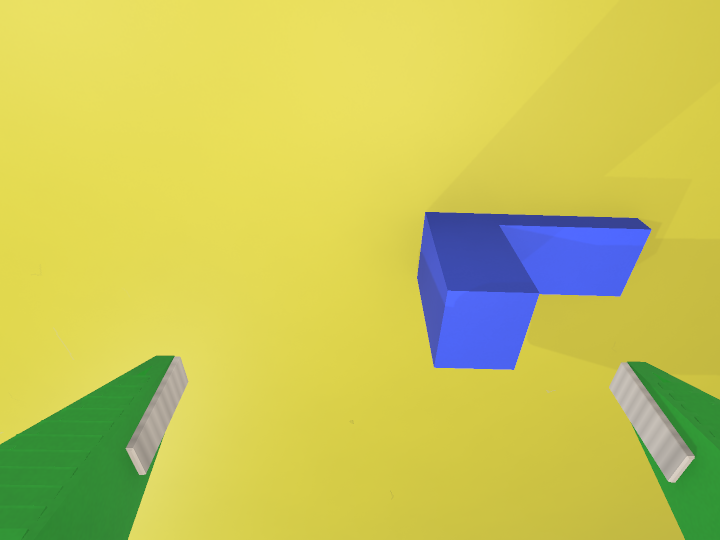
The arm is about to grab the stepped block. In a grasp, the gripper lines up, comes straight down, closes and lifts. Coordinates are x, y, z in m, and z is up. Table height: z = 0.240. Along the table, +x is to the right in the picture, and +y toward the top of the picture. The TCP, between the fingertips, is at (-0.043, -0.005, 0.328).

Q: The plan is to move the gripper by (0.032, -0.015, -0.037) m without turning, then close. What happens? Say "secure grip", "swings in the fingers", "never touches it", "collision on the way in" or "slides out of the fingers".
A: secure grip
